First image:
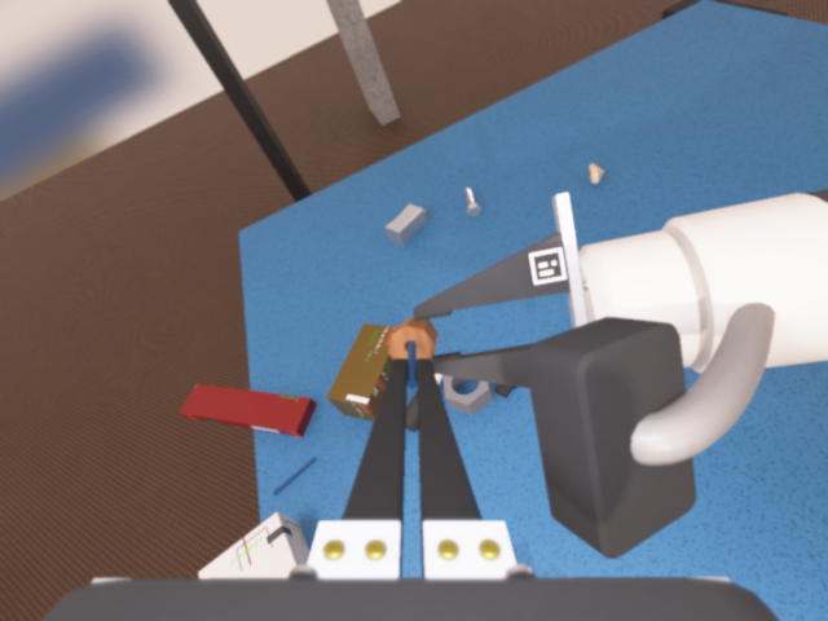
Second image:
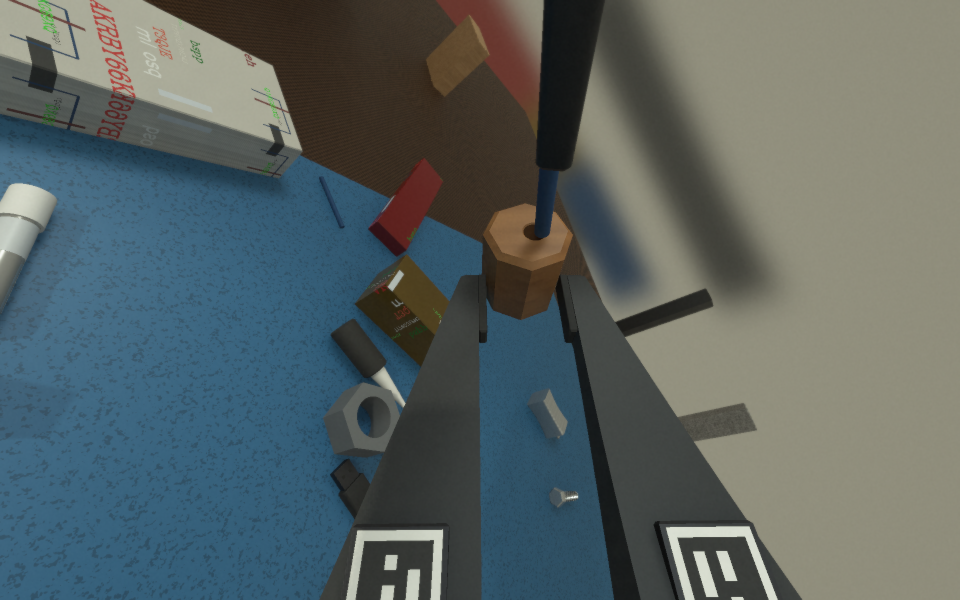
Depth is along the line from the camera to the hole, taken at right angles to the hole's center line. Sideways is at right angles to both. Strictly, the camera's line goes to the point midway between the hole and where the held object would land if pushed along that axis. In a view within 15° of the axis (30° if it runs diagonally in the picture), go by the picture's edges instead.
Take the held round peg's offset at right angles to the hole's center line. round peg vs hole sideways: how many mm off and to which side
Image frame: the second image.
1.9 mm, right
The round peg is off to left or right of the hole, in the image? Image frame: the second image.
Right
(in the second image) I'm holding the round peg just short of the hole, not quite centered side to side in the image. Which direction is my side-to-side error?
Rightward.
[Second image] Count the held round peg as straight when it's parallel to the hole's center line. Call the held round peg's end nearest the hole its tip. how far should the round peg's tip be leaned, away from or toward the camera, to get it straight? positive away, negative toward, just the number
-8.5°
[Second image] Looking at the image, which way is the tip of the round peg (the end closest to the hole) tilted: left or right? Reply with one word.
right
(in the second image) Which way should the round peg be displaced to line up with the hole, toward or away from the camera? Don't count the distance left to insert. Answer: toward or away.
away
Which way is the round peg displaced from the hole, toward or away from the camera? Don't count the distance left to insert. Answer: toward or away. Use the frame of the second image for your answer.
toward
